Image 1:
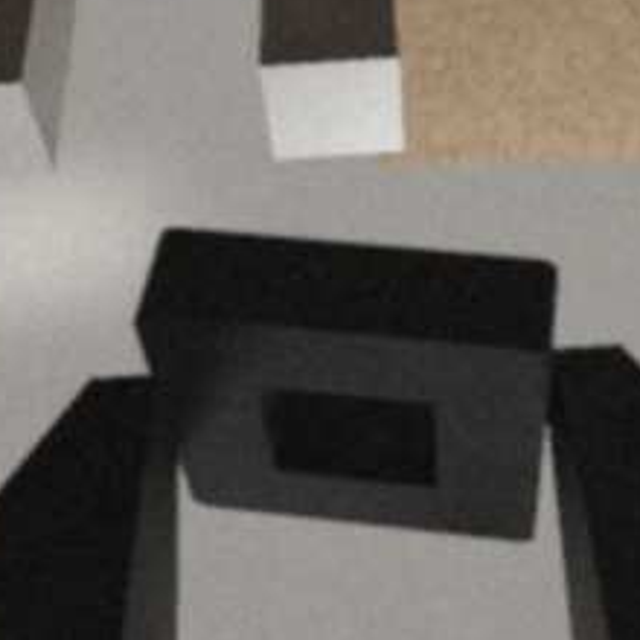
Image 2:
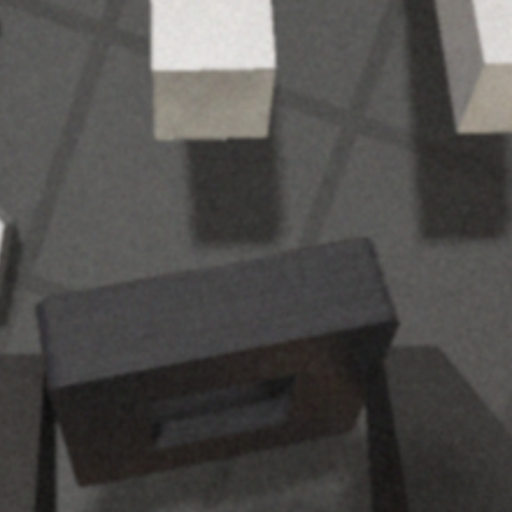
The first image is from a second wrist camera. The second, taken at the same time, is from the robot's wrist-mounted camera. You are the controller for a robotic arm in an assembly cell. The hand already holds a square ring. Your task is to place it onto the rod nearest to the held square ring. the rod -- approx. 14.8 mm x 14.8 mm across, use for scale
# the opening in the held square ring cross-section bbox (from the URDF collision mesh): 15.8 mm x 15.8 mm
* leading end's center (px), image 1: [366, 351]
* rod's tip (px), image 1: [334, 110]
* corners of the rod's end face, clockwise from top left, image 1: [259, 67], [398, 58], [403, 150], [274, 158]
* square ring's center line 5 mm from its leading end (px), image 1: [358, 396]
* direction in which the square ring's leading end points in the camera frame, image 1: [0.14, -0.78, 0.60]
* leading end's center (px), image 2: [202, 335]
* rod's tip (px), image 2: [212, 105]
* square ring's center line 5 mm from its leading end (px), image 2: [212, 375]
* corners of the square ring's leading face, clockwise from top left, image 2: [31, 298], [374, 232], [331, 363], [65, 416]
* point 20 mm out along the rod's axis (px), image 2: [218, 243]
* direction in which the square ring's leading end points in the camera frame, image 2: [-0.20, -0.88, 0.44]
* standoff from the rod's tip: 31.8 mm
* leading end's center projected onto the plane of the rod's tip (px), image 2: [194, 106]
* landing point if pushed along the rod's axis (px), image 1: [354, 108]
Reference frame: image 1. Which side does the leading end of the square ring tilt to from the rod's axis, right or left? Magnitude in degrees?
right, 11°
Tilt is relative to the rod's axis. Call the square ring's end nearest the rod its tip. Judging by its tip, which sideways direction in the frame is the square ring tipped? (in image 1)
Right
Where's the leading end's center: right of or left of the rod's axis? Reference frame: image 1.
right
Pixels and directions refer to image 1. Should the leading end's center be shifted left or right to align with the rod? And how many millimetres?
left, 2.3 mm
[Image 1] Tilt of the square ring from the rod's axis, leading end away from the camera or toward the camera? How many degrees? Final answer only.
0°
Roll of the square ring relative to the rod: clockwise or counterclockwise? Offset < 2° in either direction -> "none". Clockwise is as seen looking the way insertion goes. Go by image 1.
none
